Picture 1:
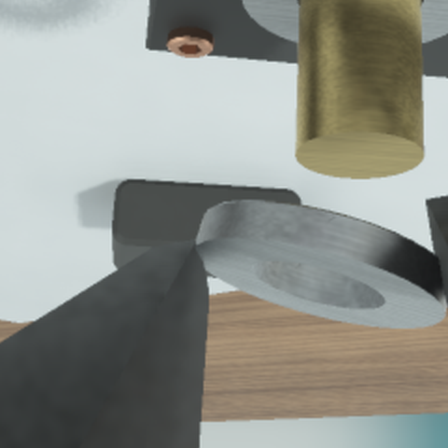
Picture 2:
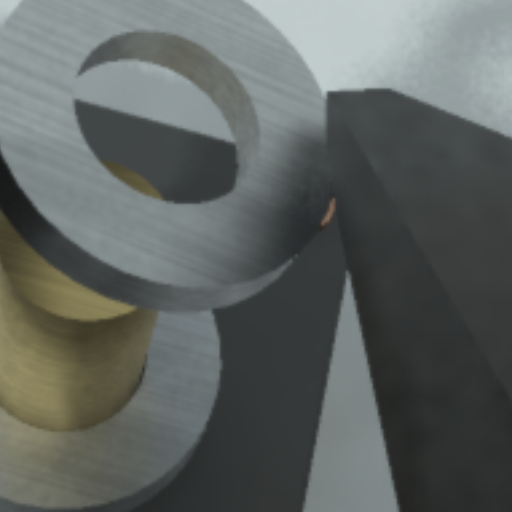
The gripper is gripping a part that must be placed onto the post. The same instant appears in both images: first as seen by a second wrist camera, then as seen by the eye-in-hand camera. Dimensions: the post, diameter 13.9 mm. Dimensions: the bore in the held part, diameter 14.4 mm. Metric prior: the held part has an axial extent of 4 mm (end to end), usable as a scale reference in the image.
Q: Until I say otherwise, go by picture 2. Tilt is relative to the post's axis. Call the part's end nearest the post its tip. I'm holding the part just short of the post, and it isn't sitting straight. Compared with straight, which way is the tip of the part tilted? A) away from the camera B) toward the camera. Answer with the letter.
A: B
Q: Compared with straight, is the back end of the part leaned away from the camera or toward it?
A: Away from the camera
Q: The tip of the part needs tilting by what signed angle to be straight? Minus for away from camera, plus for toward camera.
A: -3°
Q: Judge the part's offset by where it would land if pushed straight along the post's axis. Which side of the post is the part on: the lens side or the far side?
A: the far side
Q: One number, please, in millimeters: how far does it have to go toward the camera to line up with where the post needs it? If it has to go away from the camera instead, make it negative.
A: +3 mm
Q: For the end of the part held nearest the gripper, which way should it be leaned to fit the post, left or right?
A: left
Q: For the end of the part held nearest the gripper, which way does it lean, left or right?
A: right
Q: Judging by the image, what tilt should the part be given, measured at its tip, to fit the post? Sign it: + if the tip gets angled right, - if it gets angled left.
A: 13°
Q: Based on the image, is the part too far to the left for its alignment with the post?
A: No
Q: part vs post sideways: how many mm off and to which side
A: 3 mm, right
